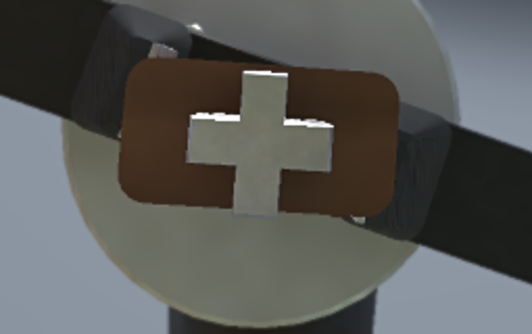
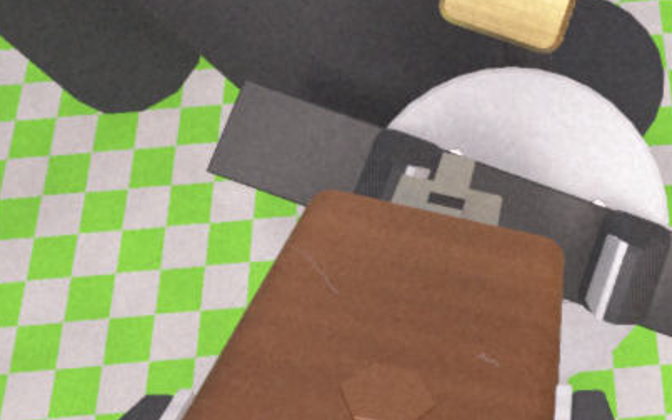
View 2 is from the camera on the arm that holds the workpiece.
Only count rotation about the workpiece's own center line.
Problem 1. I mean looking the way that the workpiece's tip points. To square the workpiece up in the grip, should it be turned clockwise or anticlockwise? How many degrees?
15° anticlockwise
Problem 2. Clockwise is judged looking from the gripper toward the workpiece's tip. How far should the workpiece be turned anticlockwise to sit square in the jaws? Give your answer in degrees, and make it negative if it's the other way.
+15
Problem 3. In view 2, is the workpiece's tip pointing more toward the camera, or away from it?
away
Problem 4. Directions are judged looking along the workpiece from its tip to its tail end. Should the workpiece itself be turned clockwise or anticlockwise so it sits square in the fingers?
clockwise
